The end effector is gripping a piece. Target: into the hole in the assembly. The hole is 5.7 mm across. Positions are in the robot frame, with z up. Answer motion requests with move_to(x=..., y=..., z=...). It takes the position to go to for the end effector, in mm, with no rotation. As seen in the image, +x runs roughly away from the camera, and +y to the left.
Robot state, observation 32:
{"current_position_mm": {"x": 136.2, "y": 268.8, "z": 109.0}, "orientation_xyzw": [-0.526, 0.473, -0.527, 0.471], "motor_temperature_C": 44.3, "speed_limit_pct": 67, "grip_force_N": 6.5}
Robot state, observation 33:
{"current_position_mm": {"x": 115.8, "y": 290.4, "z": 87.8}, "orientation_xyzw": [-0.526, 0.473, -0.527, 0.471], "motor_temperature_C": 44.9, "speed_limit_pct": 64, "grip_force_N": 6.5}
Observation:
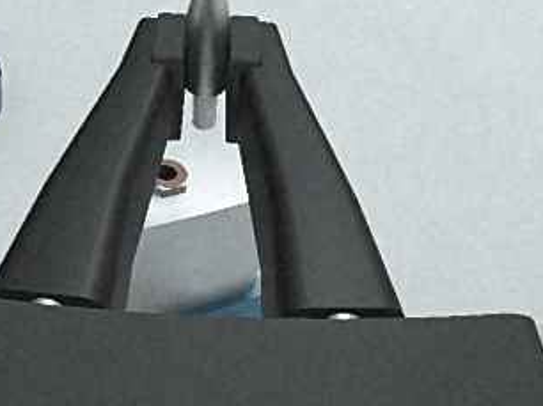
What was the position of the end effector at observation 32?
{"x": 136.2, "y": 268.8, "z": 109.0}
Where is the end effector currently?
{"x": 115.8, "y": 290.4, "z": 87.8}
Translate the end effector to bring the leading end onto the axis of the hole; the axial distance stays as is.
move_to(x=115.0, y=297.5, z=87.8)
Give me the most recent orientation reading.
[-0.526, 0.473, -0.527, 0.471]
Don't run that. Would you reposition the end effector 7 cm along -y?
move_to(x=115.8, y=220.4, z=87.8)
